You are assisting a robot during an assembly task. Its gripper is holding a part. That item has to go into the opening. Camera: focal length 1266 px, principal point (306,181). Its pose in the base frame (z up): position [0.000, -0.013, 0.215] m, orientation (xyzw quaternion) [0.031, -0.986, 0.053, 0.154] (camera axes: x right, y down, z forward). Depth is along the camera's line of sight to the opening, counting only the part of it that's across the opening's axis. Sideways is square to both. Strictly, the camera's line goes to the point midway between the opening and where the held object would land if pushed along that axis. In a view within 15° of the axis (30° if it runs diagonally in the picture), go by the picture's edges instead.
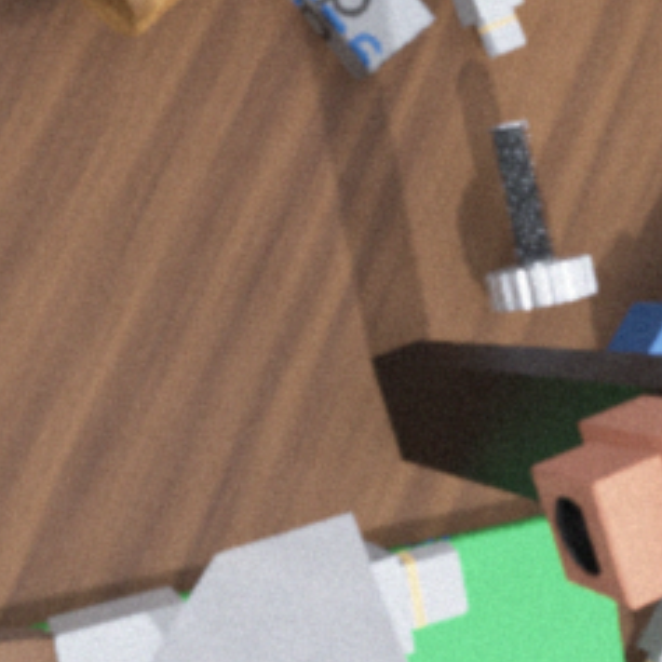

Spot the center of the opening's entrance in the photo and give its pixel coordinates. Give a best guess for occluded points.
(578,536)
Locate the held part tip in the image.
(454,576)
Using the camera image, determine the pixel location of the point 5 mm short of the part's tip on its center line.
(410,589)
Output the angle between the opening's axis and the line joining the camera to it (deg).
66
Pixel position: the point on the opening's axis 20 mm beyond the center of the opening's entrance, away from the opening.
(407,611)
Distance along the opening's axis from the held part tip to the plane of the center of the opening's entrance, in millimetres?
13.0 mm
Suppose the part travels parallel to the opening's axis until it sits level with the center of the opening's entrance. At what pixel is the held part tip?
(560,529)
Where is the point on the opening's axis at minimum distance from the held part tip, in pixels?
(469,584)
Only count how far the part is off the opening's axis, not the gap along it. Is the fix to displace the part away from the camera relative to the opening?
No
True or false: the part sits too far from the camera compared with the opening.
True
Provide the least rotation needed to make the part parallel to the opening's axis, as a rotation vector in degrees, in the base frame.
[0, 0, 8]
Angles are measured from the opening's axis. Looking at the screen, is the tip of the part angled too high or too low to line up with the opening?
Too low
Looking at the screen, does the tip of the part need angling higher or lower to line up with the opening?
Higher
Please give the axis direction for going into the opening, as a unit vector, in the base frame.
[-0.93, -0.36, 0.00]
